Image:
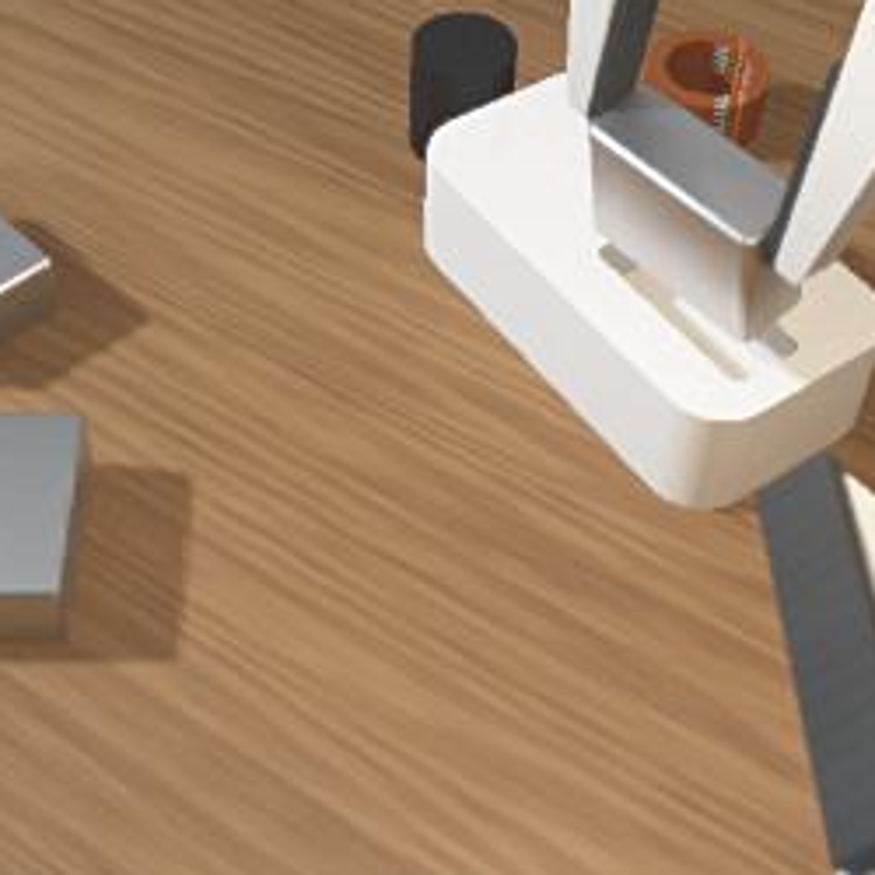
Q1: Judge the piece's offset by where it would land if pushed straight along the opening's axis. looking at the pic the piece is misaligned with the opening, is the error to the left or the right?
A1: to the left

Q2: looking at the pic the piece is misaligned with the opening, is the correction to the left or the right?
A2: to the right

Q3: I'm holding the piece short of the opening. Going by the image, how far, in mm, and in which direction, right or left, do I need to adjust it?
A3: 1 mm, right

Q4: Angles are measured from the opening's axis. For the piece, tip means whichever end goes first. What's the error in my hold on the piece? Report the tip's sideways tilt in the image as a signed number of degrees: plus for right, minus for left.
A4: 7°

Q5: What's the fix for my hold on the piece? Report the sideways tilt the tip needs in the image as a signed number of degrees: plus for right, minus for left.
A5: -7°

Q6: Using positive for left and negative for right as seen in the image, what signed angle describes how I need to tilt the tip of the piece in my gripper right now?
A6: 7°

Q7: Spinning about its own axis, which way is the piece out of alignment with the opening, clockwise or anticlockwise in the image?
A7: It's out anticlockwise.

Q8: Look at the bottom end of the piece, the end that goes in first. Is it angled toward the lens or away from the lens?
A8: away

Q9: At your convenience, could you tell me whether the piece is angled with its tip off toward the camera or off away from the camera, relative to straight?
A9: Away

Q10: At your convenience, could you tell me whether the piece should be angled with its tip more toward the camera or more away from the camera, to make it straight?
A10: Toward
